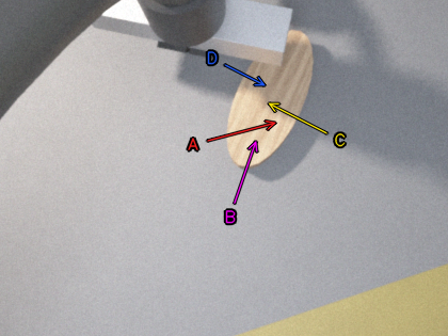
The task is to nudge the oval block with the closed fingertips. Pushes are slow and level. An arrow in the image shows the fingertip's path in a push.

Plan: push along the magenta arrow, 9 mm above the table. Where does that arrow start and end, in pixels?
From (234, 203) to (255, 142)

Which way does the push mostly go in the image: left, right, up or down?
up

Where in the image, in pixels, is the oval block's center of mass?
(269, 100)

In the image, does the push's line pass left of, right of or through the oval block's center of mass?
Through it

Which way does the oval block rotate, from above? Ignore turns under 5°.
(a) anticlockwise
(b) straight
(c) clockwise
b
